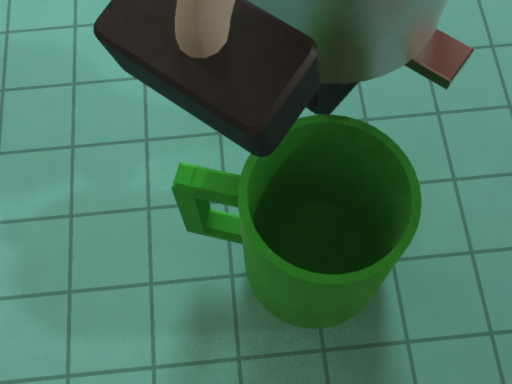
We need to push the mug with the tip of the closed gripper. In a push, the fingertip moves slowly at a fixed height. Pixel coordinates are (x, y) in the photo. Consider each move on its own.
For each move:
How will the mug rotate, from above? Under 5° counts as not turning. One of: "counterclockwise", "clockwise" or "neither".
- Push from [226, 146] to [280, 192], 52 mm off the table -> neither
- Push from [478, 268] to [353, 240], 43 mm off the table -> neither
